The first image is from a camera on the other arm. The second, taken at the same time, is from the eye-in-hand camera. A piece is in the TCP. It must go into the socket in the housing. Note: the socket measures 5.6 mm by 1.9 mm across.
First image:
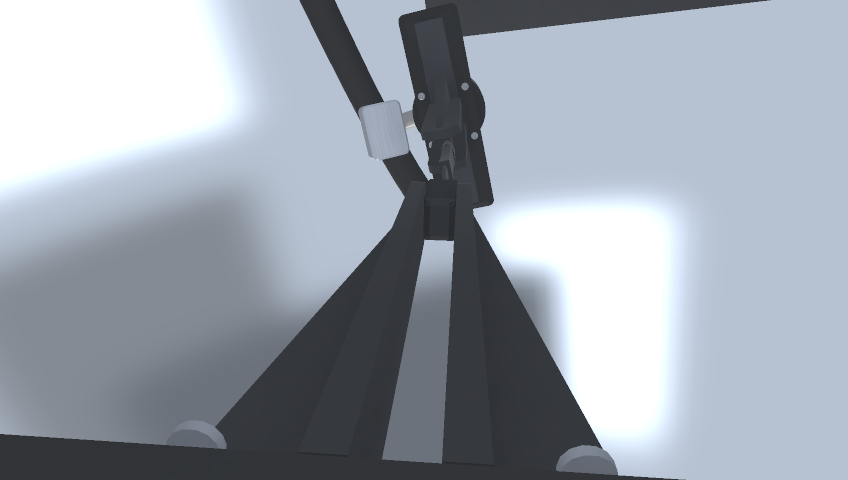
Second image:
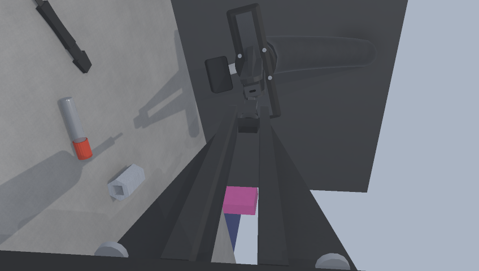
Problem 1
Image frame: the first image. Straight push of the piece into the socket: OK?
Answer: Not yet. Turn the piece 14 degrees counterclockwise, as seen from its back end. Then guide it straight in.
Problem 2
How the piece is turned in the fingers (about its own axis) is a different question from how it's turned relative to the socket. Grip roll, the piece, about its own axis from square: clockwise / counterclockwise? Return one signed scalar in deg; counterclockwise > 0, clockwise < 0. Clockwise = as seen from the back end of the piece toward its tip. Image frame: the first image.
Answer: 0
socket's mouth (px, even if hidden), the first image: [442, 198]
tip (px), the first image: [444, 180]
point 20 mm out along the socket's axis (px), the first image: [444, 183]
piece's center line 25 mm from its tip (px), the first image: [446, 166]
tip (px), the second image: [251, 98]
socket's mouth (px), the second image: [252, 91]
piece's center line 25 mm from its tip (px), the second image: [250, 106]
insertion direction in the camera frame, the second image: [0.07, -0.35, 0.94]
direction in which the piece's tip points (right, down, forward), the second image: [0.07, -0.35, 0.94]
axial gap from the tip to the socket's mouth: 24.4 mm
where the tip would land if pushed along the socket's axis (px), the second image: [252, 91]
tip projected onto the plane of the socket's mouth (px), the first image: [442, 198]
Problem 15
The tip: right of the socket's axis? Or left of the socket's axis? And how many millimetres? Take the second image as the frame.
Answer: 0.0 mm
